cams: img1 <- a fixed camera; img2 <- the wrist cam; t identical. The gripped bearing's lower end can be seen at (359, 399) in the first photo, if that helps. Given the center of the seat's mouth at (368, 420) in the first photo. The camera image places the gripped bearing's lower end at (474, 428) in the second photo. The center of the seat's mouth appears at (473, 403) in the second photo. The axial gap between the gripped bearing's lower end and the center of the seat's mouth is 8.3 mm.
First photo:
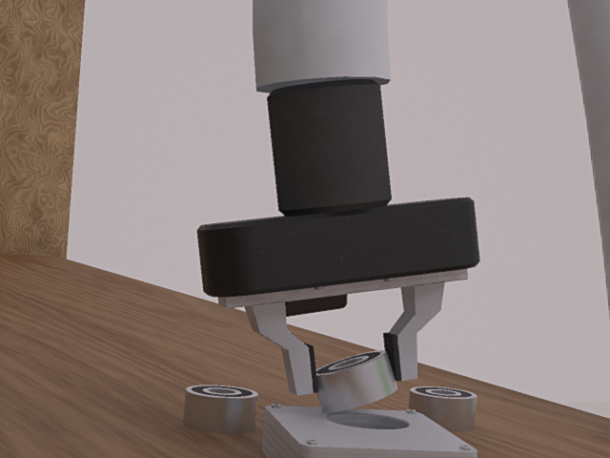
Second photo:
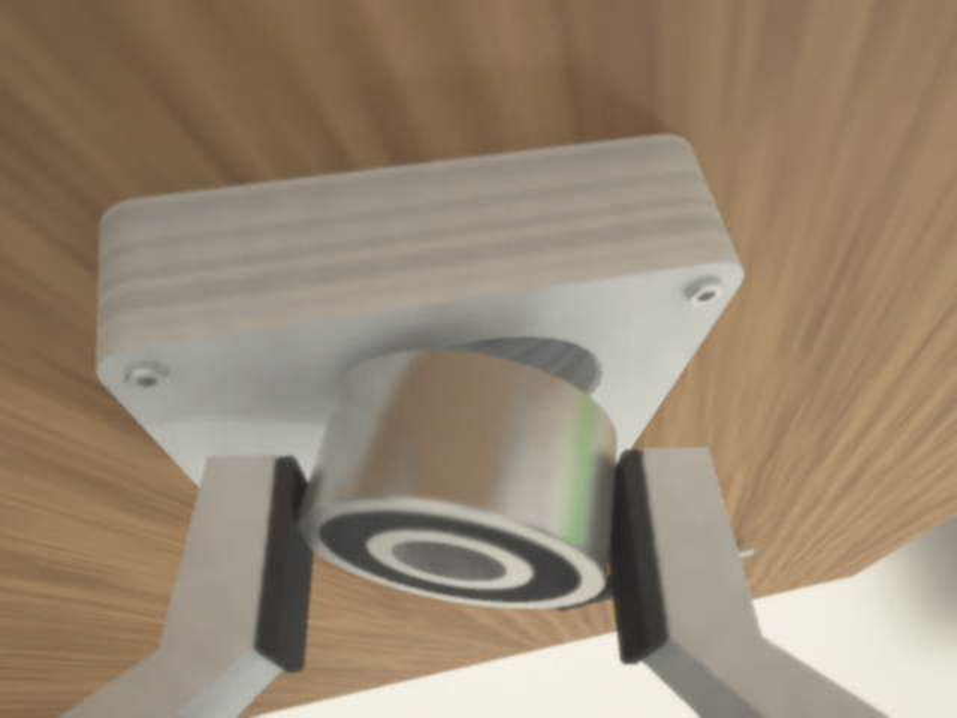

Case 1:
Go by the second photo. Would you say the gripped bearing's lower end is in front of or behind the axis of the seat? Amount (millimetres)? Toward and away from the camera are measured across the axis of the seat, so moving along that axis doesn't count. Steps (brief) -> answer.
The second photo: leading end at (474, 428), seat at (473, 403)
The first photo: leading end at (359, 399), seat at (368, 420)
Let g be the gap along the axis, d the offset away from the second photo's camera, and s the offset to the right in the second photo
s ≈ -0.7 mm
In the second photo it looks 3.4 mm out along the axis: 0.92 g + 0.39 d = 3.4
In the first photo it looks 9.9 mm out along the axis: 0.98 g - 0.16 d + 0.07 s = 9.9
Solving: g = 8.4 mm, d = -11.0 mm
Final answer: in front, 11.0 mm

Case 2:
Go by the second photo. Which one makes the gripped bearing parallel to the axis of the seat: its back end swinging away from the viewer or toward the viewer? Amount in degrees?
away, 7°
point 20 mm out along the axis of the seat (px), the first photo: (371, 379)
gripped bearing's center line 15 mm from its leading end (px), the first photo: (350, 369)
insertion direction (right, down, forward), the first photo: [-0.08, 1.00, 0.04]
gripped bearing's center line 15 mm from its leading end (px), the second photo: (453, 534)
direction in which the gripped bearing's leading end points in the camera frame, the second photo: [0.17, -0.84, 0.52]
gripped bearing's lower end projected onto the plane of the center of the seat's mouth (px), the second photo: (462, 374)
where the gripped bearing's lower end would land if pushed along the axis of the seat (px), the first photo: (358, 416)
